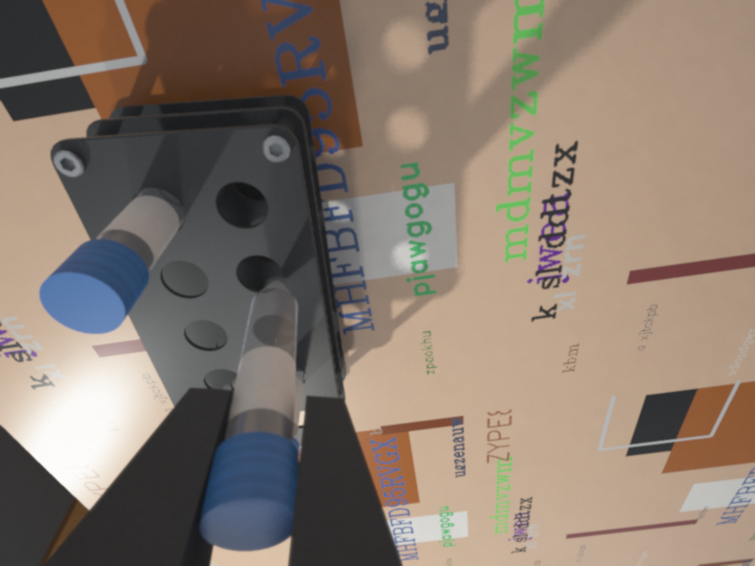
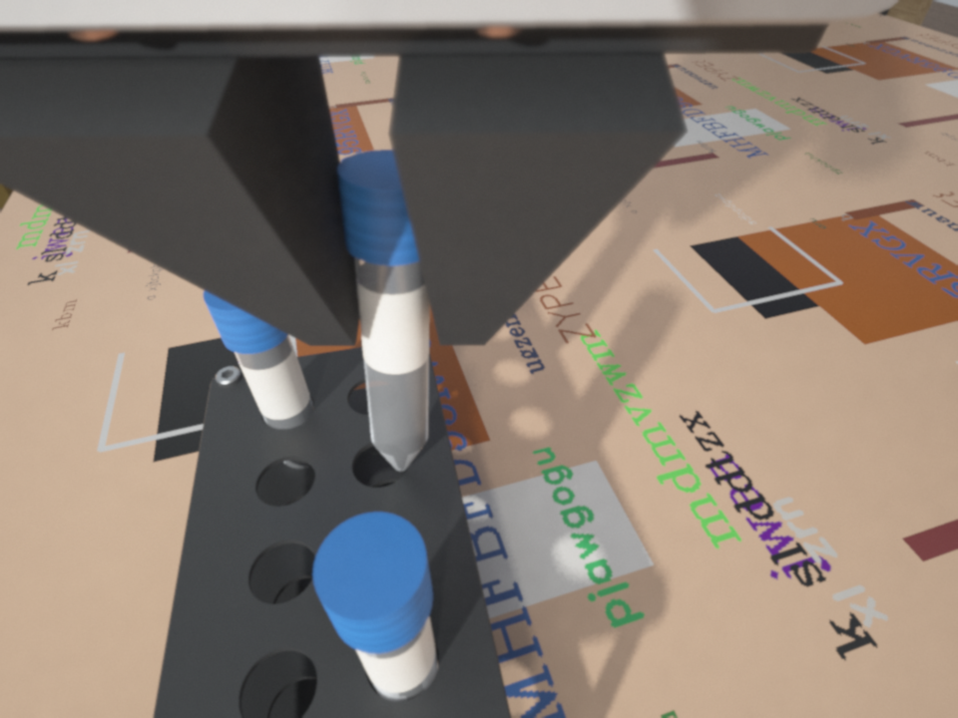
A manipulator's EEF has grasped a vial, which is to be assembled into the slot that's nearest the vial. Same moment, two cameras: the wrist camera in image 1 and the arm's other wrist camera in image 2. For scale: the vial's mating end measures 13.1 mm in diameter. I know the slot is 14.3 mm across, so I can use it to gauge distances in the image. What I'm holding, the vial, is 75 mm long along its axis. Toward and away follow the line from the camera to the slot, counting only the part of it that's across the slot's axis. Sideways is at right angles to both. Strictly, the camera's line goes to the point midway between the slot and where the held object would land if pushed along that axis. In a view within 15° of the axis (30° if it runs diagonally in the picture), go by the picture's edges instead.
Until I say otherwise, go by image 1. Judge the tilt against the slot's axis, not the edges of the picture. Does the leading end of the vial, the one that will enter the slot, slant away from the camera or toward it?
away
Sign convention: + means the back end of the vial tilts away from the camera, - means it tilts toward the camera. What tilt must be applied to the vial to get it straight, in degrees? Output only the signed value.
+4
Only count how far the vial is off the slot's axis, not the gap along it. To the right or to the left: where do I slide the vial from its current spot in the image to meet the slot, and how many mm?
To the left, 5.9 mm
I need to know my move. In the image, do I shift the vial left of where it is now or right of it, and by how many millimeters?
Left of it, 5.9 mm
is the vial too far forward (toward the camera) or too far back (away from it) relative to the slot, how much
too far back, 0.9 mm
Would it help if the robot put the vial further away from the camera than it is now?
No
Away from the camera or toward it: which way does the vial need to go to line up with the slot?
toward
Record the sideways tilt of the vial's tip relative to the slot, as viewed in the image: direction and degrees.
Left, 4°
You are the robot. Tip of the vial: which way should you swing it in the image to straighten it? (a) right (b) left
a
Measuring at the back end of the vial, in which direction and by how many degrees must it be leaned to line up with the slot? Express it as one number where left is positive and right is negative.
+4°
